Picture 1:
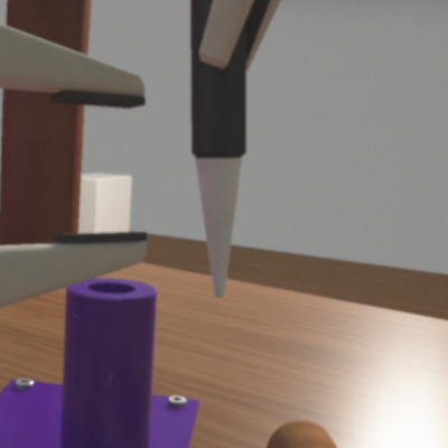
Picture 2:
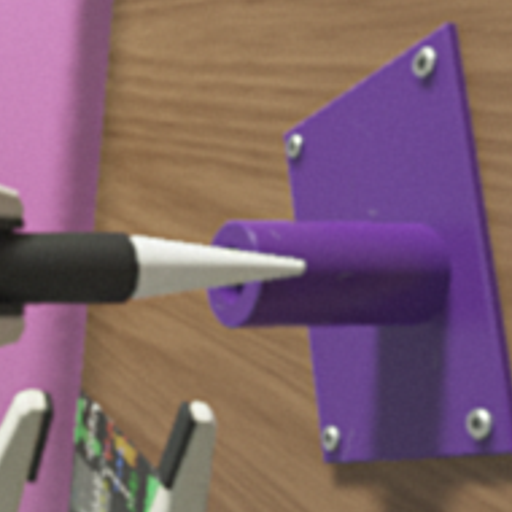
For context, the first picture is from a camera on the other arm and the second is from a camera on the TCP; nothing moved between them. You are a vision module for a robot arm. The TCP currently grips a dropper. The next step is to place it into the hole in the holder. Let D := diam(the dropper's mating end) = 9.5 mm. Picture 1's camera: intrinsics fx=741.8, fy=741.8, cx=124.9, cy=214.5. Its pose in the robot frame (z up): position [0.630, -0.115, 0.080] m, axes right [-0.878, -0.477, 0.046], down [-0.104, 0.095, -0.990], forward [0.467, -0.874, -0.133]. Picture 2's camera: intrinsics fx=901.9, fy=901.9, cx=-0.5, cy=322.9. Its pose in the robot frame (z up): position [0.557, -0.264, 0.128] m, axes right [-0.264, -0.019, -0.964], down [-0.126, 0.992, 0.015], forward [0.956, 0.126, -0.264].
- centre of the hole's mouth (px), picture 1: (111, 287)
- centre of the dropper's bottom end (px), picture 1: (219, 296)
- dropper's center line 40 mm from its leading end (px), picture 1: (218, 99)
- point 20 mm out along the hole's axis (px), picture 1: (115, 196)
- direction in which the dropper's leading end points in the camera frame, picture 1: [0.02, 0.99, 0.11]
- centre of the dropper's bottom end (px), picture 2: (300, 267)
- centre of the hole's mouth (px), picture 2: (230, 274)
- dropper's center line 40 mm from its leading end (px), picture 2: (55, 268)
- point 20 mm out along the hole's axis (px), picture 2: (130, 275)
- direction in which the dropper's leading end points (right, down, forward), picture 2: [0.98, -0.01, 0.20]
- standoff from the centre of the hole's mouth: 1.3 mm
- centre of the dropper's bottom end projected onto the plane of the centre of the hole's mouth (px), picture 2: (307, 267)
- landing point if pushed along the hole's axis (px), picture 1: (218, 302)

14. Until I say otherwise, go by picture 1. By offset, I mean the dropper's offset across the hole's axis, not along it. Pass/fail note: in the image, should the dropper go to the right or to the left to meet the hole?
To the left

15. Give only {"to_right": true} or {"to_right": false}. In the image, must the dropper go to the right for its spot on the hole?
{"to_right": false}

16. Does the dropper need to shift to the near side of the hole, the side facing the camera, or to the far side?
far

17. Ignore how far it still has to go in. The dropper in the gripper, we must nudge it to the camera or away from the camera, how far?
Away from the camera, 7.3 mm.
